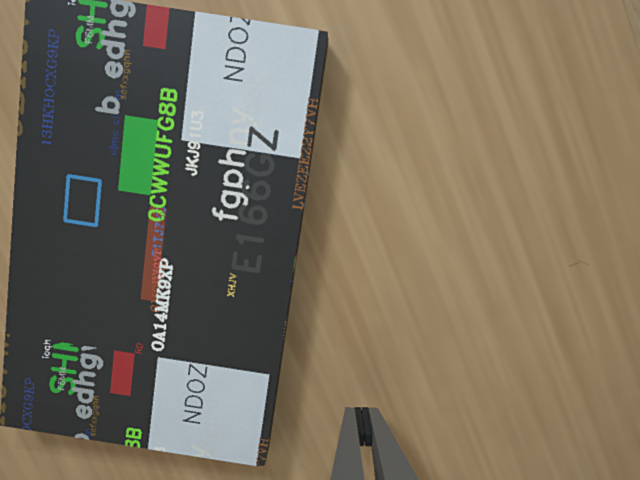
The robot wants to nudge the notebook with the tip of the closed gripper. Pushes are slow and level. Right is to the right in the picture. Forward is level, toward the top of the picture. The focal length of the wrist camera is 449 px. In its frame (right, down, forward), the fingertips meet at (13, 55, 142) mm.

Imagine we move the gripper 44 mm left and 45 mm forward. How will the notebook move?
It slides along with almost no turn.

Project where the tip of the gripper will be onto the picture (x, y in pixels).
(219, 273)

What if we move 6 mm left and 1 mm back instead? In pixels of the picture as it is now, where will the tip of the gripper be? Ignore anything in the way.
(342, 416)

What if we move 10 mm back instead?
(360, 441)

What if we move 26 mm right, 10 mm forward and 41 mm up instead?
(493, 466)
